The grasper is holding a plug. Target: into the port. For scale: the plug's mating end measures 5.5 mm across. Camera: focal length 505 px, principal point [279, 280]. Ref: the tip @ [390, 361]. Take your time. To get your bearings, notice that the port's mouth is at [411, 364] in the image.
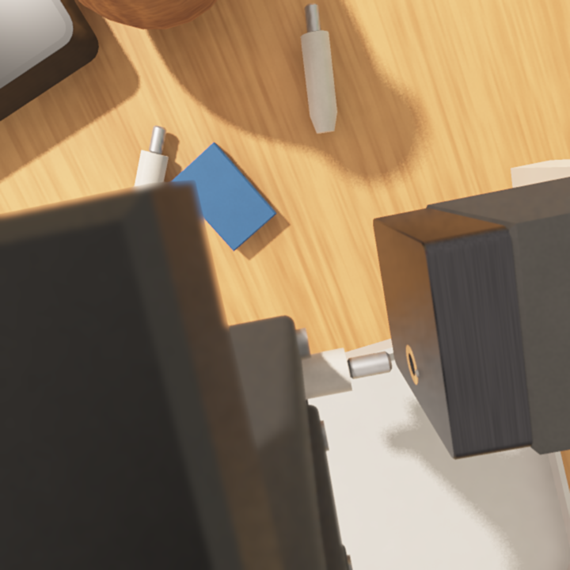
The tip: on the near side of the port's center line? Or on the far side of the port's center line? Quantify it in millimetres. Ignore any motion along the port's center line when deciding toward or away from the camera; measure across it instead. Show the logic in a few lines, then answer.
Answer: Tip at [390, 361], port at [411, 364]
Gap along the axis ≈ 5.4 mm
Pushed straight in, it lands at [411, 357]
Its miss has a component of 1.3 px to the near side
Scale that way ≈ 0.7 px/mm
Offset = 1.3 / 0.7 = 1.9 mm
Answer: Near side, 1.9 mm

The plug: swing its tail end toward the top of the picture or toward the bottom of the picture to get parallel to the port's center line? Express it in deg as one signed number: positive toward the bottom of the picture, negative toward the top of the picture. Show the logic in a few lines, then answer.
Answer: Tip at [390, 361]
20 mm back along its center line: [313, 375]
If it were straight, that would be at [313, 375]
The difference has a component of 0.5 px toward the bottom of the picture
At about 3.97 px/mm, that's 0.5 / 3.97 = 0.1 mm
Its tail end leans asin(0.1 / 20) = 0° that way
Answer: 0

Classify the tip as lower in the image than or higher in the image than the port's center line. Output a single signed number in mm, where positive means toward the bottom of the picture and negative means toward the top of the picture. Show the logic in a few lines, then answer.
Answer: Tip at [390, 361], port at [411, 364]
Gap along the axis ≈ 5.4 mm
Pushed straight in, it lands at [411, 357]
Its miss has a component of 7.3 px toward the top of the picture
Scale that way ≈ 4.0 px/mm
Offset = 7.3 / 4.0 = 1.8 mm
Answer: -1.8
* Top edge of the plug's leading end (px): [388, 353]
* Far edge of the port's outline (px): [409, 364]
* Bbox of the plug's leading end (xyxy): [388, 353, 392, 368]
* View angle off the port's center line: 80°
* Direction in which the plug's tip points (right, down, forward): [0.98, -0.20, -0.07]
